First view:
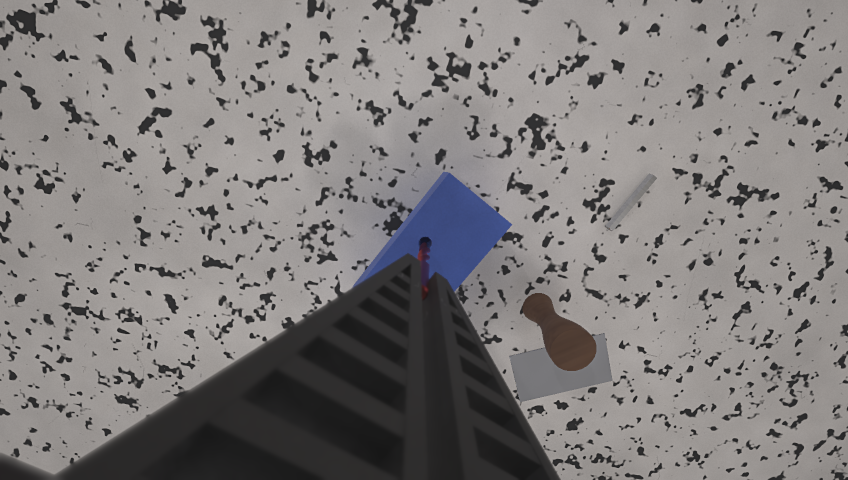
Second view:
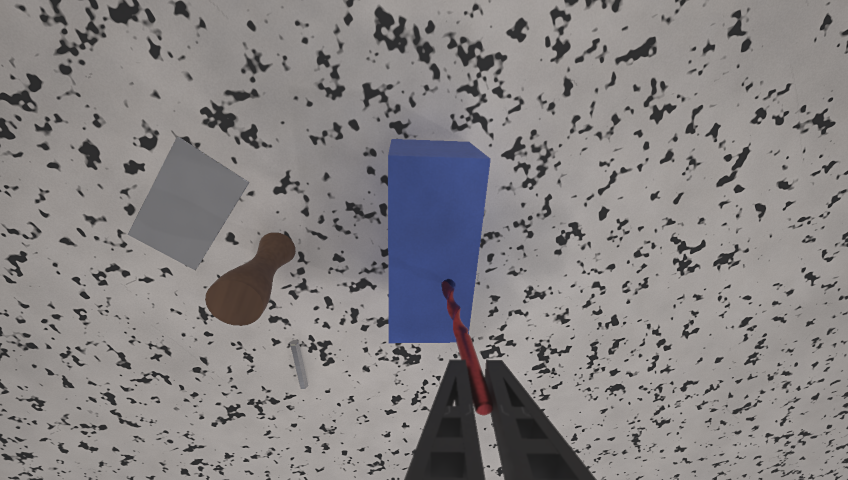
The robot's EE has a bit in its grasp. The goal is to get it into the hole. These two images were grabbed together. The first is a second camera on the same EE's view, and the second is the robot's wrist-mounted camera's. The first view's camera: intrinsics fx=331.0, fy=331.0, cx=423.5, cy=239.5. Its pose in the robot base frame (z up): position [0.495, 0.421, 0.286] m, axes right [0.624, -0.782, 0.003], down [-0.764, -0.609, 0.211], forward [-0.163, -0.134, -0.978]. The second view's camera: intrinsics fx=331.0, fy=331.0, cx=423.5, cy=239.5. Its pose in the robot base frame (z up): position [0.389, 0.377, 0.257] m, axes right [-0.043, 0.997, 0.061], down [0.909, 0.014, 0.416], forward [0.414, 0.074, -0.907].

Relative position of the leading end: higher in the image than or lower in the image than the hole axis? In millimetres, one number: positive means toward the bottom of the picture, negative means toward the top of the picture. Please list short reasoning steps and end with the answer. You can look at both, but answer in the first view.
Leading end at (425,247), hole at (425,243)
Gap along the axis ≈ 1.8 mm
Pushed straight in, it lands at (424,246)
Its miss has a component of 3.4 px toward the bottom of the picture
Scale that way ≈ 2.04 px/mm
Offset = 3.4 / 2.04 = 1.7 mm
=> 1.7
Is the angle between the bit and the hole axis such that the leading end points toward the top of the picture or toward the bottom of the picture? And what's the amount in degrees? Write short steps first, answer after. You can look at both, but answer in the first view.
Leading end at (425,247)
30 mm back along its center line: (422,264)
If it were straight, that would be at (425,265)
The difference has a component of 1.7 px toward the top of the picture
At about 2.51 px/mm, that's 1.7 / 2.51 = 0.7 mm
Its rear end leans asin(0.7 / 30) = 1° that way, so its leading end points toward the bottom of the picture
=> Down, 1 degree
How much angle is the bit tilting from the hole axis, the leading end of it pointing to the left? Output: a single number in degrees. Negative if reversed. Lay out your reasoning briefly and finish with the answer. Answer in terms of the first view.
Leading end at (425,247)
30 mm back along its center line: (422,264)
If it were straight, that would be at (425,265)
The difference has a component of 2.7 px to the left
At about 2.61 px/mm, that's 2.7 / 2.61 = 1.0 mm
Its rear end leans asin(1.0 / 30) = 2° that way, so its leading end points to the right
=> -2
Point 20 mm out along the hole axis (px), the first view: (425,253)
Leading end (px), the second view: (446,284)
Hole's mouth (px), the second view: (448,285)
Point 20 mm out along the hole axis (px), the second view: (454,313)
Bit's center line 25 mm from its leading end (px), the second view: (457,321)
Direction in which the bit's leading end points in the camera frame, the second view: [-0.10, -0.41, 0.91]
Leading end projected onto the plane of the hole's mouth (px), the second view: (446,282)
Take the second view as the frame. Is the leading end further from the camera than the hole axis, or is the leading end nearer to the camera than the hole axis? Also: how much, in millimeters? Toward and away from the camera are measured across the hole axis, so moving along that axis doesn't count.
Nearer, 1.6 mm
